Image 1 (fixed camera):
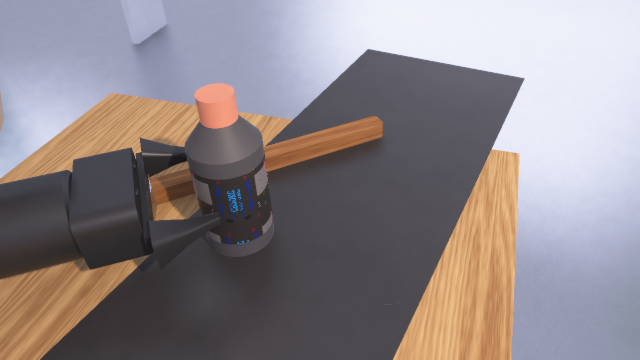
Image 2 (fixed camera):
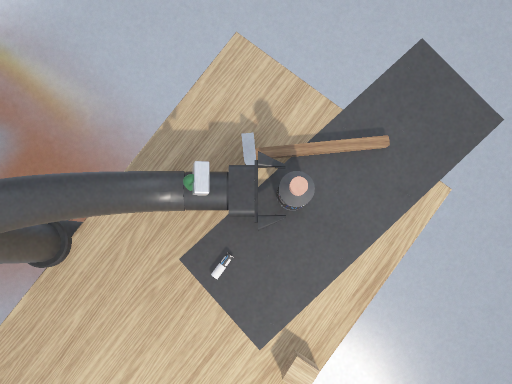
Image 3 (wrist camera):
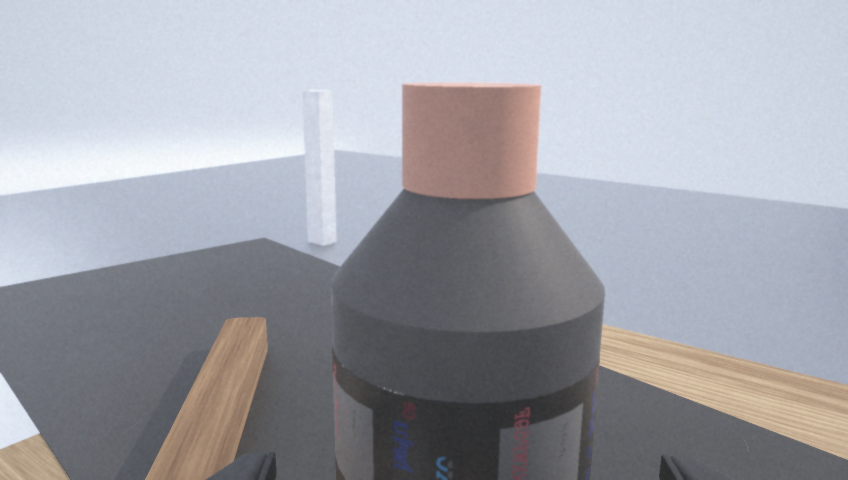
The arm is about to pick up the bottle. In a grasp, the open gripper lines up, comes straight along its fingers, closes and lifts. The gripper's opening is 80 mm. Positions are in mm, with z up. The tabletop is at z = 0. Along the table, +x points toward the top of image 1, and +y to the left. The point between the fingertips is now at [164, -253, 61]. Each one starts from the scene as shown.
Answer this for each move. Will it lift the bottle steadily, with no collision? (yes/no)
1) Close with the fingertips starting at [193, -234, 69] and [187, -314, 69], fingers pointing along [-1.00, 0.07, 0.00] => no
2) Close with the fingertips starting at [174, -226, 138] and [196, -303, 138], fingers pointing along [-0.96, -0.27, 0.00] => no
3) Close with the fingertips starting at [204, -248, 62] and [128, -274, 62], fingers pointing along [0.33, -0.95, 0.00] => yes
